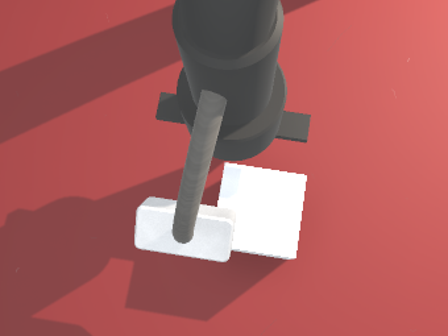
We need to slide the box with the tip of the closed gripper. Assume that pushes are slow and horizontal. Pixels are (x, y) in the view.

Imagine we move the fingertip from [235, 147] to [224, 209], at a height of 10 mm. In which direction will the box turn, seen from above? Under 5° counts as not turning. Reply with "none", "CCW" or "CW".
CCW
